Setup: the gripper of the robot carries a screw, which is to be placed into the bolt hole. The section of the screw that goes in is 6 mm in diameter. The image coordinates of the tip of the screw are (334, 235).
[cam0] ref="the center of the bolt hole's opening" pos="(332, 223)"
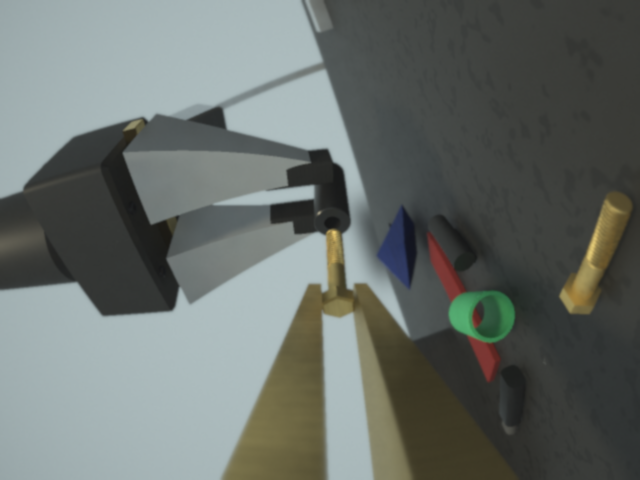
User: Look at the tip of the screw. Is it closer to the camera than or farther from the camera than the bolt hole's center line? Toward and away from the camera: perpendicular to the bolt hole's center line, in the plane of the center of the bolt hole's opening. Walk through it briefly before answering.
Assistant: Tip at (334, 235), bolt hole at (332, 223)
Gap along the axis ≈ 7.8 mm
Pushed straight in, it lands at (333, 221)
Its miss has a component of 1.5 px closer to the camera
Scale that way ≈ 2.08 px/mm
Offset = 1.5 / 2.08 = 0.7 mm
So: Closer

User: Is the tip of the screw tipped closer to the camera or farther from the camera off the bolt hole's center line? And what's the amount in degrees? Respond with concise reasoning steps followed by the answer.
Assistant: If it were straight, the screw would be seen about 41° from end-on
It's seen about 41° from end-on
Its rear end leans 41 - 41 = 0°
So: 0 degrees
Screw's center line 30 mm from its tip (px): (338, 302)
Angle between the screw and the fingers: 21 degrees
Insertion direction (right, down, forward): [-0.01, -0.66, 0.75]
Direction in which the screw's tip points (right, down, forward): [-0.01, -0.66, 0.75]
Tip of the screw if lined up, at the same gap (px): (333, 236)
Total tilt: 0 degrees
